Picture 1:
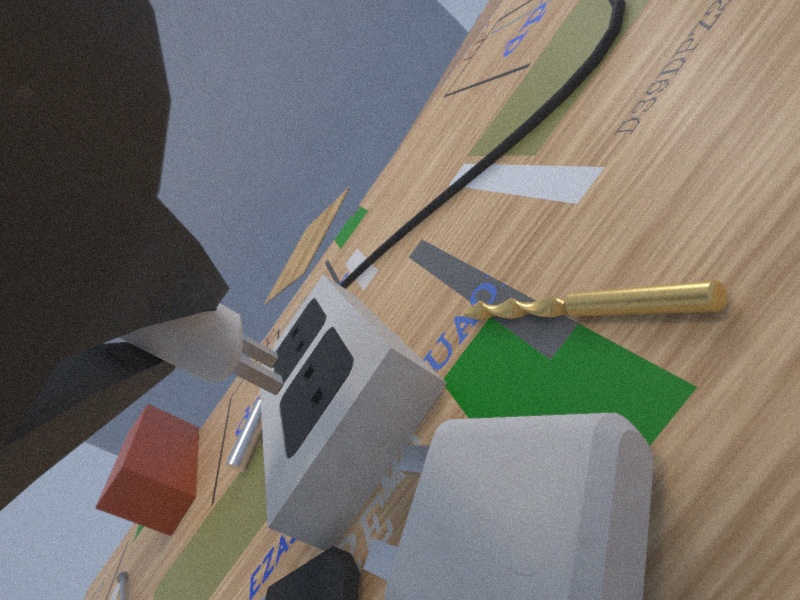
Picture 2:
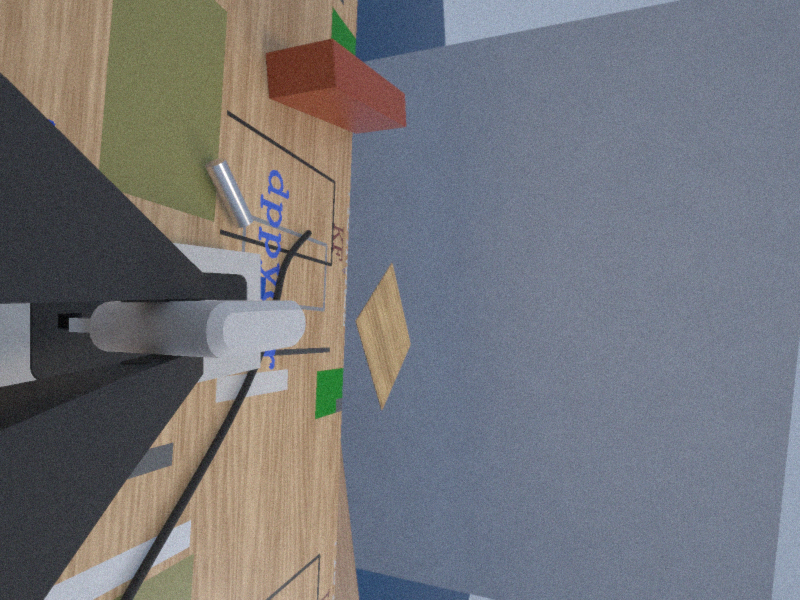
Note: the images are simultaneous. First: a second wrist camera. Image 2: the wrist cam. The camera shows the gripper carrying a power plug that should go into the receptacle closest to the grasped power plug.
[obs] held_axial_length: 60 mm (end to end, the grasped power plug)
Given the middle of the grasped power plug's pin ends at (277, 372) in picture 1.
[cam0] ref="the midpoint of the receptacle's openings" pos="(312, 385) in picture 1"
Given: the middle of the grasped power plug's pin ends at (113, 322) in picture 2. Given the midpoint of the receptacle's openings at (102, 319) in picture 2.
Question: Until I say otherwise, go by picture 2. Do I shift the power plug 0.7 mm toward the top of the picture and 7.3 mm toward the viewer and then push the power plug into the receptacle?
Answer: Not yet. That move goes the wrong way. Shift the power plug 0.7 mm toward the top of the picture and 7.3 mm away from the viewer. Then push it straight in.

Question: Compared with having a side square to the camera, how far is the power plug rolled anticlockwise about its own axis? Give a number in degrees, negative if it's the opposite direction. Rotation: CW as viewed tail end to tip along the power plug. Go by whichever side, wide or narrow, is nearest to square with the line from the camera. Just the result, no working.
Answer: 5
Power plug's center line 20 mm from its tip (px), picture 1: (220, 342)
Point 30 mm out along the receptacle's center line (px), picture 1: (234, 342)
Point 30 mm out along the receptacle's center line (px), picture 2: (169, 321)
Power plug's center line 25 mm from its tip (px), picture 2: (172, 323)
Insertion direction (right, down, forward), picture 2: [-0.93, 0.00, 0.35]
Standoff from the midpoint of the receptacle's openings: 14.4 mm
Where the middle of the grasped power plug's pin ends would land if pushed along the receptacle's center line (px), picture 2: (81, 321)
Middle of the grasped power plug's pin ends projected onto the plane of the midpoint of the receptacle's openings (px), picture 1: (315, 393)

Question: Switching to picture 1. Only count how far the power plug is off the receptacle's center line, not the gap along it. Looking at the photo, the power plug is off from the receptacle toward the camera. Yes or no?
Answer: Yes

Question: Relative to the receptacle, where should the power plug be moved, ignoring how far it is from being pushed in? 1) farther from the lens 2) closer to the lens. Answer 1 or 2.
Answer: 1

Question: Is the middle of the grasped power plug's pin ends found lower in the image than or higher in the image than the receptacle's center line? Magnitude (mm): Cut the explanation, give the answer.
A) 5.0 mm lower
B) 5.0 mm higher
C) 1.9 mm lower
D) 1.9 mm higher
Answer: C
